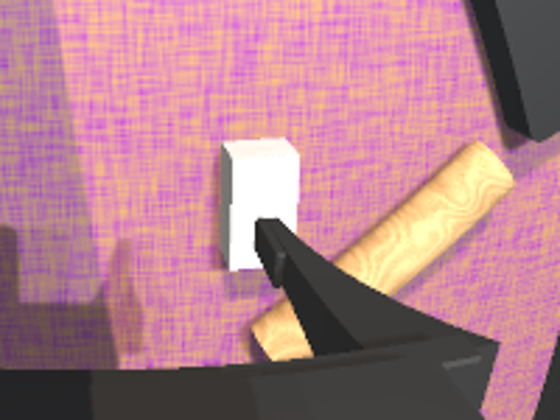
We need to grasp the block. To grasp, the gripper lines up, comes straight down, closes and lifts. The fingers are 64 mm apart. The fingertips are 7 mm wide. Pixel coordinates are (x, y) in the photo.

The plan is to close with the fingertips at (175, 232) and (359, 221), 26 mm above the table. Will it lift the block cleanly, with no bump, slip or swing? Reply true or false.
false
